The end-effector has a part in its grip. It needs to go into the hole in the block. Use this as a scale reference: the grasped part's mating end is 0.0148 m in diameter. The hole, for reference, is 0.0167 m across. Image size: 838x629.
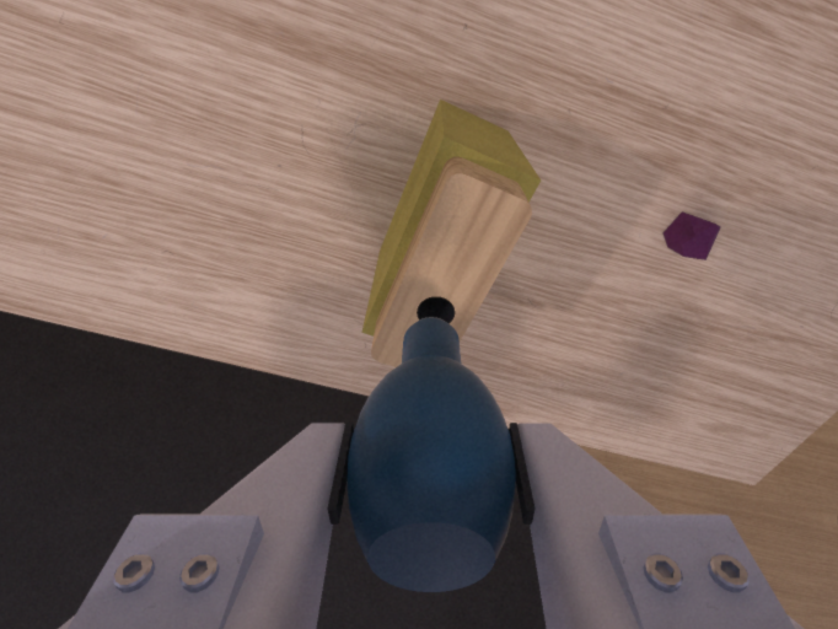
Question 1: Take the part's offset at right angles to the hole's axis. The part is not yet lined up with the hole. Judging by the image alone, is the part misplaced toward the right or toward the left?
Toward the left
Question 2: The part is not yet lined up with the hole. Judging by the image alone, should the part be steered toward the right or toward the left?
Toward the right
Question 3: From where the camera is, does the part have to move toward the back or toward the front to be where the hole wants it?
back
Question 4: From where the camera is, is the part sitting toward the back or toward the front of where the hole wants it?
front
